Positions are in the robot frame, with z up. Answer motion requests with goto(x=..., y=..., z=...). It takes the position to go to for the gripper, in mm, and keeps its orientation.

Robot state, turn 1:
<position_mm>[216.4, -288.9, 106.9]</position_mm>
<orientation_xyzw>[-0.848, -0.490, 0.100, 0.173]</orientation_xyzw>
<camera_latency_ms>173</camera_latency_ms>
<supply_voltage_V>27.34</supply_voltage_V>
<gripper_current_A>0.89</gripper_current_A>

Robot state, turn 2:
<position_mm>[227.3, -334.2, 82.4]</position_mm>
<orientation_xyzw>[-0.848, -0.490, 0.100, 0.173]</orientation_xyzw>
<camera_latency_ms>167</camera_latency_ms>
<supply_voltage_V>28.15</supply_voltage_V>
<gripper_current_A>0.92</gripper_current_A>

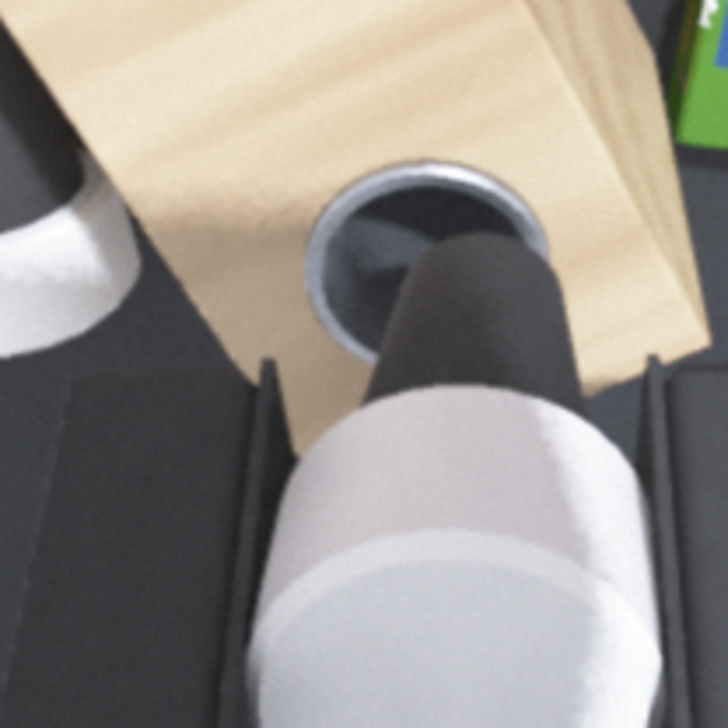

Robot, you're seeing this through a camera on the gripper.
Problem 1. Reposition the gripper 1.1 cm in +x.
goto(x=238.3, y=-334.2, z=82.4)

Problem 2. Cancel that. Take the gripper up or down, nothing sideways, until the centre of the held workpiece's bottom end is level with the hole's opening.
goto(x=227.3, y=-334.2, z=75.4)

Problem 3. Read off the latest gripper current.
0.92 A
